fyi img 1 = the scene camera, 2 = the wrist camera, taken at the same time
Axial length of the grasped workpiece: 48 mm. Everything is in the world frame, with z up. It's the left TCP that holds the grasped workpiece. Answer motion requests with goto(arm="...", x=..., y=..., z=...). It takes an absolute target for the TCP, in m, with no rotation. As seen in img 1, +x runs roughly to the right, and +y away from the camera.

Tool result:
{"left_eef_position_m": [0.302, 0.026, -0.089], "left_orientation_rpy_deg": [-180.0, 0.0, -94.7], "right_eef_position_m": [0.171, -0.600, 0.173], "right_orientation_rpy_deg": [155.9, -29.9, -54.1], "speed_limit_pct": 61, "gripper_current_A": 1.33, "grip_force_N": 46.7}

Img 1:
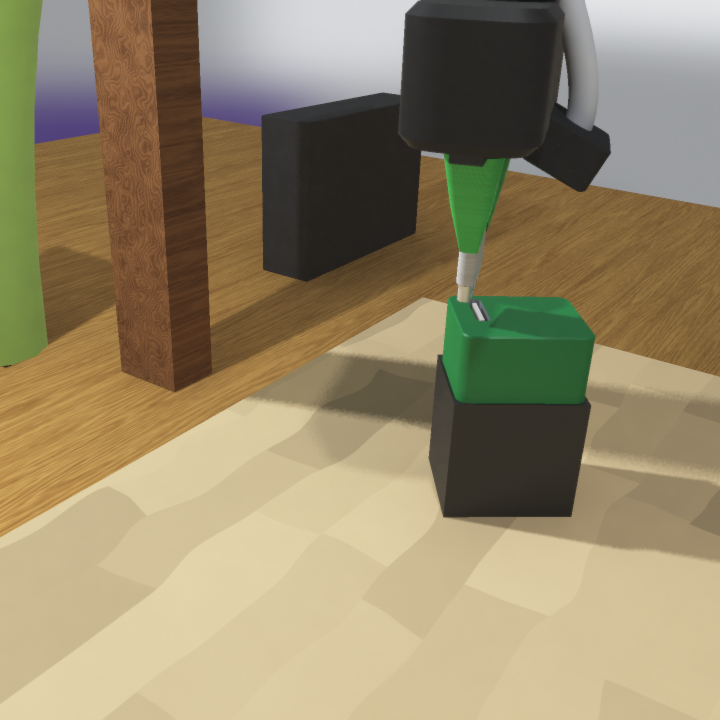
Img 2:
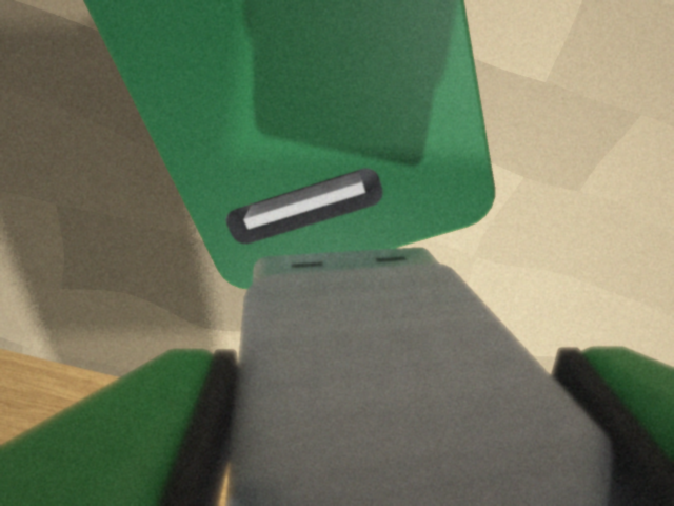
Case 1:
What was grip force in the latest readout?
46.7 N
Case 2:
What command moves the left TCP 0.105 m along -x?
goto(arm="left", x=0.197, y=0.026, z=-0.089)
